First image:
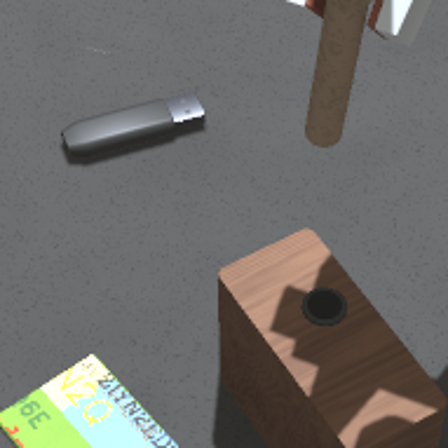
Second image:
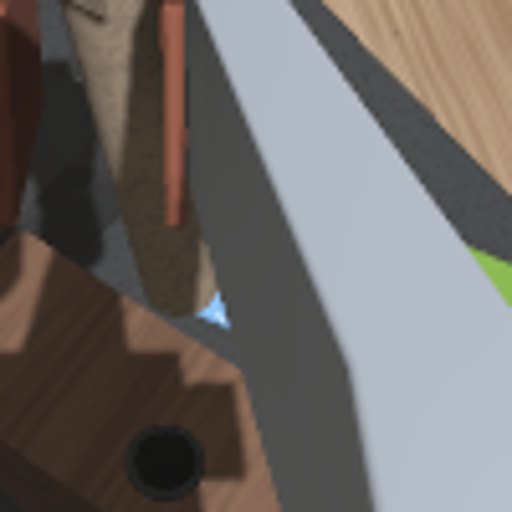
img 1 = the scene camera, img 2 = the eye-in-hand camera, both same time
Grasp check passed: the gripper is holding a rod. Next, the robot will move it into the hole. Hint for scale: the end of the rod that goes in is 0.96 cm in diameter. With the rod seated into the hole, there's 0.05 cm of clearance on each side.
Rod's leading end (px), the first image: [323, 131]
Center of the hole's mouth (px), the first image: [324, 304]
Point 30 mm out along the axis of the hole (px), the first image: [330, 242]
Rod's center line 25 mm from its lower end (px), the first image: [333, 77]
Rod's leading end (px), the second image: [181, 283]
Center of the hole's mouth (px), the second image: [165, 461]
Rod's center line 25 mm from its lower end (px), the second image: [153, 173]
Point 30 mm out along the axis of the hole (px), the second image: [160, 409]
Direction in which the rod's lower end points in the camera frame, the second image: [0.11, 0.67, 0.73]
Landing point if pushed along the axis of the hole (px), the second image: [188, 448]
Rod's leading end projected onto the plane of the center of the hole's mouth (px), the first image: [310, 306]
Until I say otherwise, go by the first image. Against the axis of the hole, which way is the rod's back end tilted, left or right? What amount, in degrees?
3° right
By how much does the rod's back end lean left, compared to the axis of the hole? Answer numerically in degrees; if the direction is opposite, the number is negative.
-3
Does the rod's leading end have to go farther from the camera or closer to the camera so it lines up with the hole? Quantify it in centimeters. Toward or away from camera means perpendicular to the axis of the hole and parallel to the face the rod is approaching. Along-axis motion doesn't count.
0.09 cm farther
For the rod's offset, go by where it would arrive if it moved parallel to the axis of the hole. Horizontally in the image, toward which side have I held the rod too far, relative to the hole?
The left.
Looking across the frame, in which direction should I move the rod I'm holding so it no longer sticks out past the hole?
To the right.
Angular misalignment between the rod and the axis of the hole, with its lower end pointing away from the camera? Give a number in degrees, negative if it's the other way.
+10
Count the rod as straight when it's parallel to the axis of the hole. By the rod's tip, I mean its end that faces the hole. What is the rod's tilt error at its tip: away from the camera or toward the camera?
The tip is off by 10° away from the camera.
